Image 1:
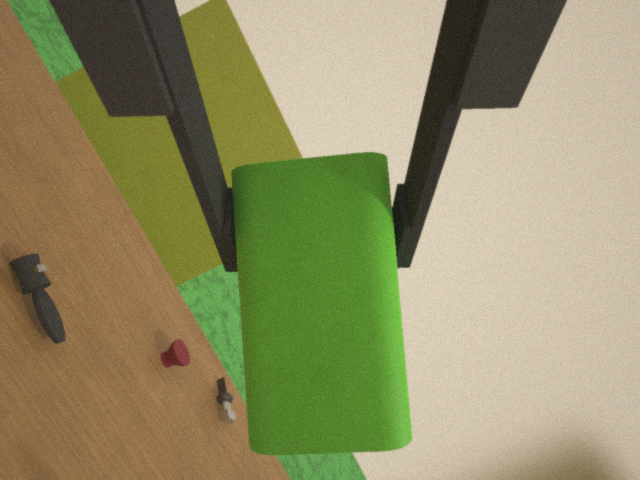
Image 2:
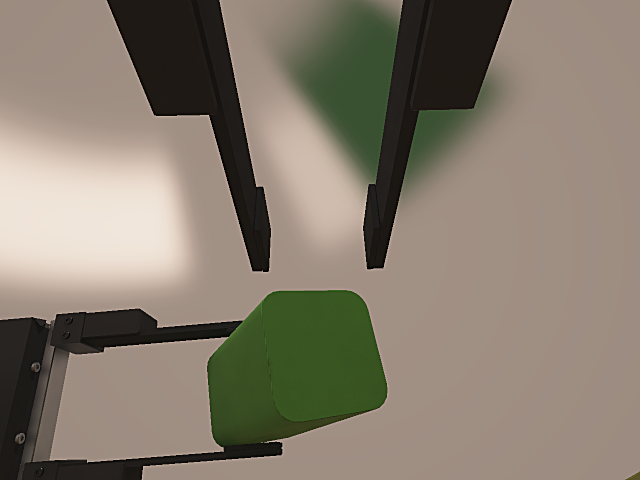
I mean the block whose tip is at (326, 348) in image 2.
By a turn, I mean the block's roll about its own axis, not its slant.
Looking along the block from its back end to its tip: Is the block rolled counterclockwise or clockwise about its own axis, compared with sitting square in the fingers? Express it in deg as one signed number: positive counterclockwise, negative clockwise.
-6
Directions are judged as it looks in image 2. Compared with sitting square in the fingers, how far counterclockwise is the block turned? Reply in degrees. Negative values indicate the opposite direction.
6
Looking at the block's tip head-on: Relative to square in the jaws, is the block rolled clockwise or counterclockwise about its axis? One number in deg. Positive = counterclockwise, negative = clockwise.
6
